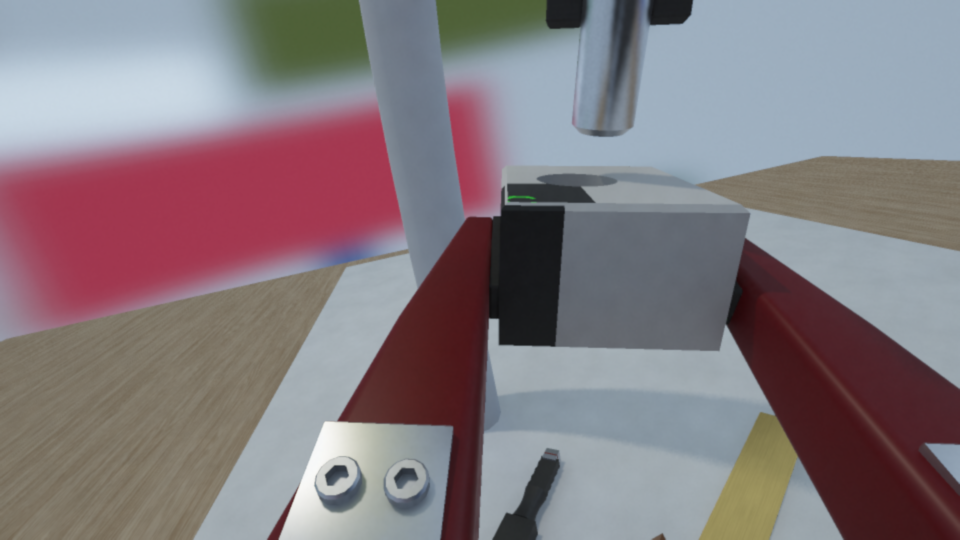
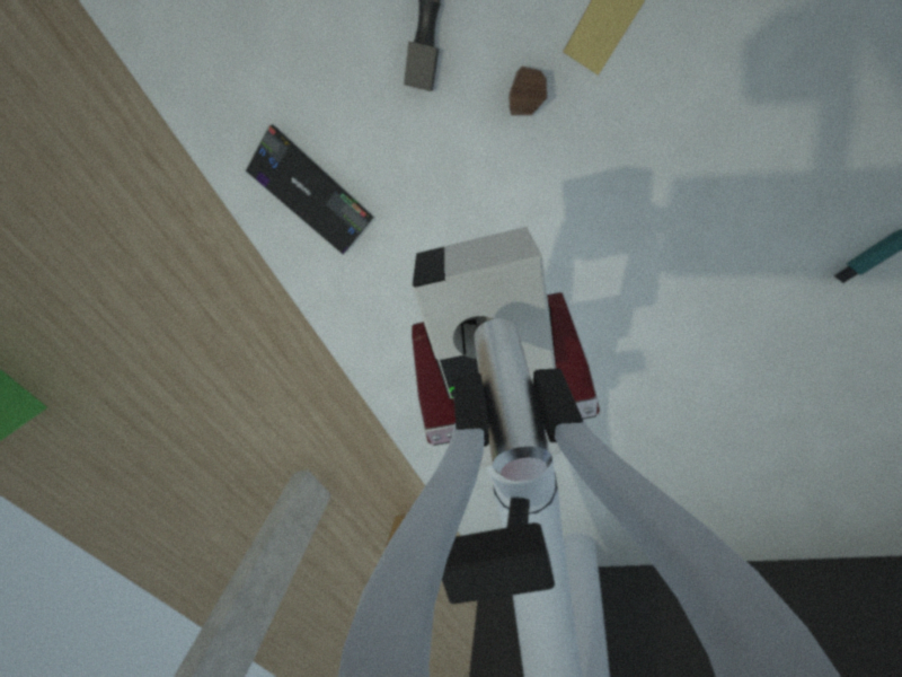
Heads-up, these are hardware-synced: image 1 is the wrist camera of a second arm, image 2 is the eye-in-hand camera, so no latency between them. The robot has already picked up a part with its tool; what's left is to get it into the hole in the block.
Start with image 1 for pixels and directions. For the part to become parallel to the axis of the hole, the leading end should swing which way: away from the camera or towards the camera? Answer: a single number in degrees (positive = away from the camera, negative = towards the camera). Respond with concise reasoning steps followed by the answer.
If it were straight, the part would be seen about 87° from end-on
It's seen about 78° from end-on
Its back end leans 87 - 78 = 9° towards the camera, so its leading end points away from the camera
So: -9
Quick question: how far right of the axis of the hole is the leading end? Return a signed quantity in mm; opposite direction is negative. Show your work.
Leading end at [601, 131], hole at [576, 179]
Gap along the axis ≈ 11.2 mm
Pushed straight in, it lands at [597, 174]
Its miss has a component of 20.5 px right
Scale that way ≈ 3.87 px/mm
Offset = 20.5 / 3.87 = 5.3 mm
So: 5.3
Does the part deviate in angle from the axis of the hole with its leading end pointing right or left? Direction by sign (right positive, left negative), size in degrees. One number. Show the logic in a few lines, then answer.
Leading end at [601, 131]
20 mm back along its center line: [611, 47]
If it were straight, that would be at [609, 47]
The difference has a component of 2.3 px right
At about 4.23 px/mm, that's 2.3 / 4.23 = 0.5 mm
Its back end leans asin(0.5 / 20) = 1° that way, so its leading end points left
So: -1
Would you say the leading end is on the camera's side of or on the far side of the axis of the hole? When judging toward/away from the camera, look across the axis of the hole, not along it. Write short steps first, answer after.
Image 1: leading end at [601, 131], hole at [576, 179]
Image 2: leading end at [495, 332], hole at [478, 337]
Let g be the gap along the axis, d the offset away from image 1's camera, and s the offset to the right in image 1
s ≈ 5.3 mm
In image 1 it looks 12.5 mm out along the axis: 0.99 g + 0.16 d = 12.5
In image 2 it looks -1.1 mm out along the axis: 0.57 g - 0.82 d + 0.09 s = -1.1
Solving: g = 11.1 mm, d = 9.6 mm
So: Far side
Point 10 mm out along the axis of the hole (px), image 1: [579, 138]
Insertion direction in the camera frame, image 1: [0.00, 0.93, 0.36]
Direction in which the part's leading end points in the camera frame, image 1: [0.01, 0.87, 0.49]
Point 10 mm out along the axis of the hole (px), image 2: [480, 352]
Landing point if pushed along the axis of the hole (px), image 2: [492, 316]
